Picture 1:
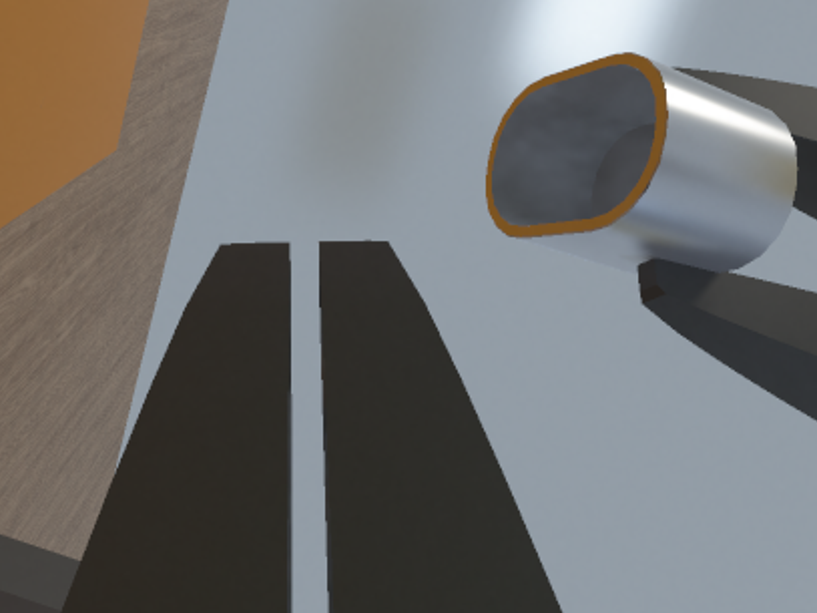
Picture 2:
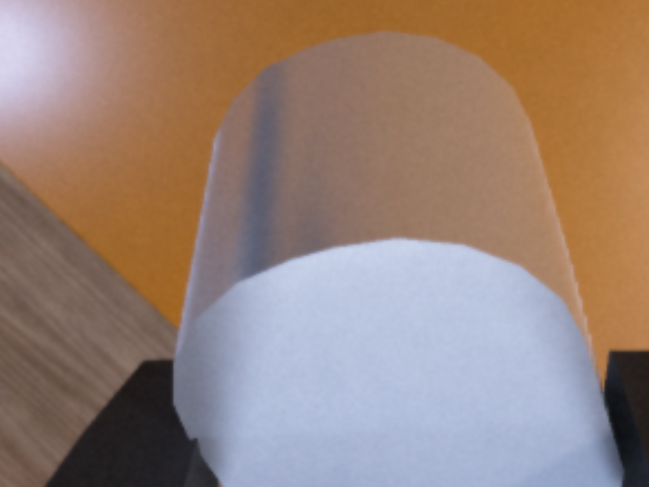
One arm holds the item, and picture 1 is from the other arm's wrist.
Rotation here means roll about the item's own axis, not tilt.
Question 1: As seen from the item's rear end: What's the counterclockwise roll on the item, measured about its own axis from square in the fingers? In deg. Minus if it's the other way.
17
